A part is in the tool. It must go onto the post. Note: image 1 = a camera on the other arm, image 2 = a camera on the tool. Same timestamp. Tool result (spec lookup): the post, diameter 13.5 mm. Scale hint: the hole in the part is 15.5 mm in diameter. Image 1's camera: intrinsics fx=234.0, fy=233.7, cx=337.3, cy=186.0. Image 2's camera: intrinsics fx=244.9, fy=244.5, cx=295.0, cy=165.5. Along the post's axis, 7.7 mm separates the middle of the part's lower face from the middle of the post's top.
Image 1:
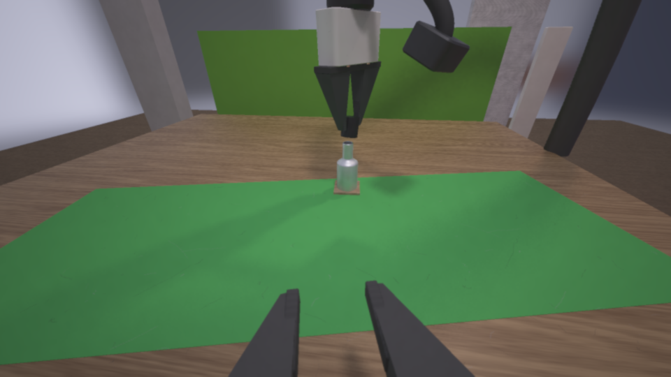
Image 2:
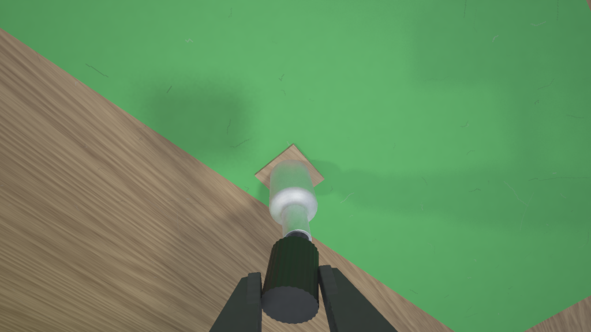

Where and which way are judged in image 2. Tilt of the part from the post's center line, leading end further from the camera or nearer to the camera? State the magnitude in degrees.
0°
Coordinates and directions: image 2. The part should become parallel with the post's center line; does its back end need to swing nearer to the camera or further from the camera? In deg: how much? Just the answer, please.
0°
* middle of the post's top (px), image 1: (347, 142)
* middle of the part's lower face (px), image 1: (348, 136)
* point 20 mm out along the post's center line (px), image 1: (348, 126)
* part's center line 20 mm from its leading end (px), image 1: (350, 119)
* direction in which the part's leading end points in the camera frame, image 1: [-0.09, 0.92, 0.38]
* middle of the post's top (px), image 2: (297, 241)
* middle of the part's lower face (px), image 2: (294, 254)
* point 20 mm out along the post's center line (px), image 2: (301, 277)
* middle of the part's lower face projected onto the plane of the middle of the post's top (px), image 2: (293, 241)
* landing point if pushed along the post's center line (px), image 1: (348, 142)
